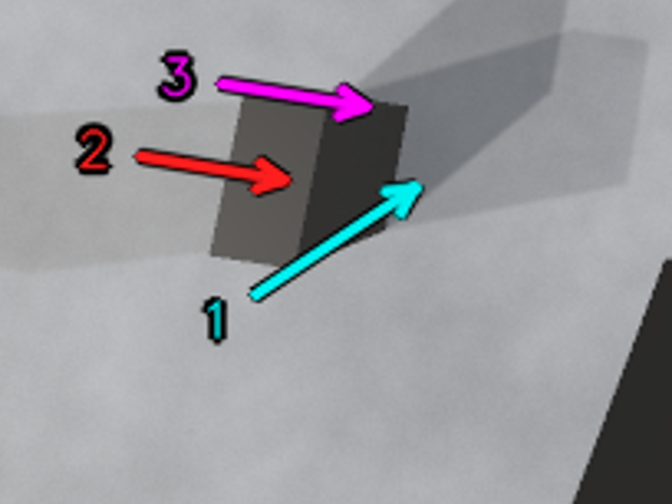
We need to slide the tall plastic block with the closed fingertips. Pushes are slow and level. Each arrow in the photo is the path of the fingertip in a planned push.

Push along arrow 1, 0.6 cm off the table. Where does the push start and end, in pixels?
From [255, 294] to [415, 188]

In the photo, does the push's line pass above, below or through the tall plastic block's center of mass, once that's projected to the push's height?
Below it

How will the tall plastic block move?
It slides, and turns counterclockwise by about 35° (seen from above).
